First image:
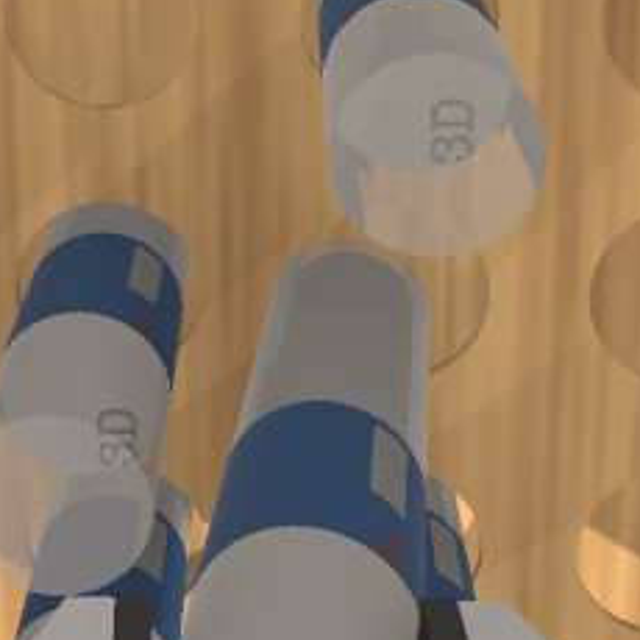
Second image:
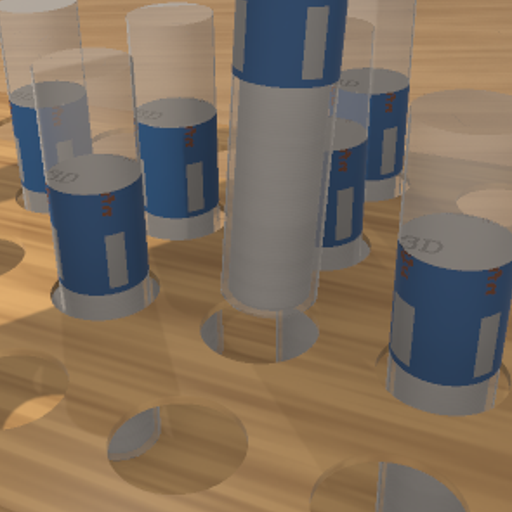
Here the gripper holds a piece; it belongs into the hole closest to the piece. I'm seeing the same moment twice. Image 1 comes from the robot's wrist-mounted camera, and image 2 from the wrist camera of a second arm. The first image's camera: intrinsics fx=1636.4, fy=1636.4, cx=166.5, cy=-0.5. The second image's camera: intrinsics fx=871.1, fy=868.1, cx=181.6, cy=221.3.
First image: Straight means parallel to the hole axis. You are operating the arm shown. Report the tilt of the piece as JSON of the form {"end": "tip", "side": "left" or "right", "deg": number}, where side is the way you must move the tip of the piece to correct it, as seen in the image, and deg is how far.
{"end": "tip", "side": "left", "deg": 5}
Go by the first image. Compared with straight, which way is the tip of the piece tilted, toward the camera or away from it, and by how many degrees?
Away from the camera, 3°
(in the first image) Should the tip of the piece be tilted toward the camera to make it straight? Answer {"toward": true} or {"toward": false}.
{"toward": true}
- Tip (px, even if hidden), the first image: [350, 308]
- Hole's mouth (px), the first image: [394, 293]
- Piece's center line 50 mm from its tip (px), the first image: [313, 566]
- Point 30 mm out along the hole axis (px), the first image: [416, 433]
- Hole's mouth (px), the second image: [259, 327]
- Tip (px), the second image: [268, 296]
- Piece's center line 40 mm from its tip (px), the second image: [286, 68]
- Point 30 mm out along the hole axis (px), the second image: [258, 166]
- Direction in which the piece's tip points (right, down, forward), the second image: [-0.03, 0.91, 0.42]
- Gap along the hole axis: 3.2 mm
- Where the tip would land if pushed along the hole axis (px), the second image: [268, 312]
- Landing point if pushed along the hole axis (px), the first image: [349, 295]
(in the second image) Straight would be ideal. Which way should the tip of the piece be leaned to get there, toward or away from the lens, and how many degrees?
Away from the lens, 4°
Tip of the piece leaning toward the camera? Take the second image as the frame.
Yes
